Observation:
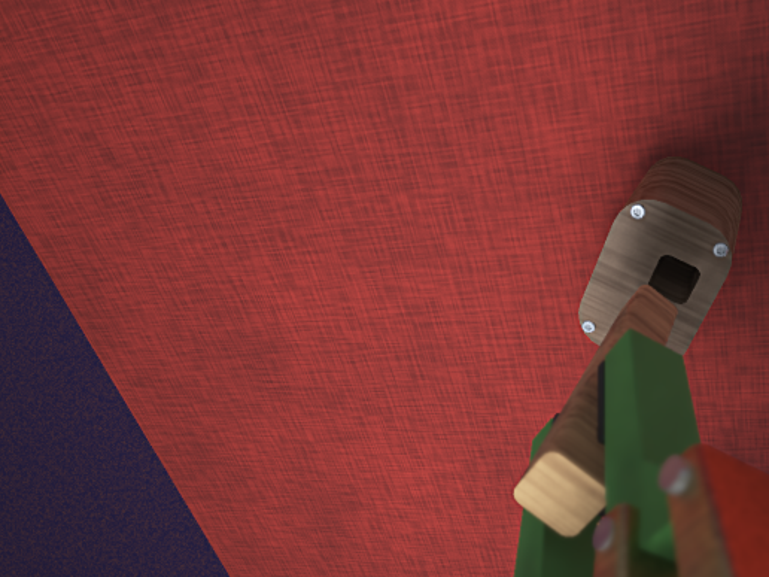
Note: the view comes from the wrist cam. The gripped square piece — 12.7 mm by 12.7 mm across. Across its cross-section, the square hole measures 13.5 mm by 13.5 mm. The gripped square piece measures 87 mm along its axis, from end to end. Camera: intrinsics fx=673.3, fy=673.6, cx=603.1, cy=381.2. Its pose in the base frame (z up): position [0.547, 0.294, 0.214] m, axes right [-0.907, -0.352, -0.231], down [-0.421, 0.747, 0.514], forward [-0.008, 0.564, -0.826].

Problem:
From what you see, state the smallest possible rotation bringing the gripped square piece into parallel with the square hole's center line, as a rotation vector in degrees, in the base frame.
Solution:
[-6, -2, 0]

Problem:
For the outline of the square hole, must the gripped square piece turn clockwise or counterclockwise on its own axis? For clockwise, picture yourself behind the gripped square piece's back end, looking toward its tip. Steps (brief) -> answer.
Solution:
Across its tip, its midline runs from (630, 298) to (666, 327)
Matched to the square hole, that would run from (627, 302) to (669, 322)
So it's rolled about 13° clockwise
Final answer: counterclockwise

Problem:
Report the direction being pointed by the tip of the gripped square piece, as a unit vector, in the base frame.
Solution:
[-0.03, 0.10, -0.99]

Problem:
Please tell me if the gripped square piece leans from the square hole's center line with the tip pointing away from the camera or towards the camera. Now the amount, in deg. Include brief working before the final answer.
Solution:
If it were straight, the gripped square piece would be seen about 27° from end-on
It's seen about 22° from end-on
Its back end leans 27 - 22 = 5° towards the camera, so its tip points away from the camera
Final answer: away, 5°

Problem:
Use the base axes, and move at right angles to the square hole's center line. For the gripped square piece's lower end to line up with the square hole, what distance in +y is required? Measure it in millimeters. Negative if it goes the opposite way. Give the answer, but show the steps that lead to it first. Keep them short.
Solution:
Move right ≈ 3.3 mm, along [-1.00, -0.07, 0.00]
Move away from the camera ≈ 0.4 mm, along [-0.07, 1.00, 0.00]
y: 3.3 × -0.07 + 0.4 × 1.0 = 0.2 mm
Final answer: 0.2

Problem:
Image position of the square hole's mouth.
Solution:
(673, 279)

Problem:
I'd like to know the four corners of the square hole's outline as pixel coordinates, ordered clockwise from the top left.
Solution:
(662, 251), (703, 270), (684, 306), (645, 288)

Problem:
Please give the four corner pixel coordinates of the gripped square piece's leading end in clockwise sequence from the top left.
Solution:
(644, 281), (681, 310), (652, 343), (616, 315)

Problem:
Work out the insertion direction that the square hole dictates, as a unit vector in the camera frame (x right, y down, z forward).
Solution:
[0.23, -0.51, 0.83]

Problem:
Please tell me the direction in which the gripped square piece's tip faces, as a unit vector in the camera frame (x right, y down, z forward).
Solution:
[0.22, -0.43, 0.88]

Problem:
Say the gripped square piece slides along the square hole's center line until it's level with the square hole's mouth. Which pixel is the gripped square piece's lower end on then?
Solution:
(664, 274)

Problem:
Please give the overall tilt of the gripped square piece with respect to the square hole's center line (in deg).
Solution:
6°
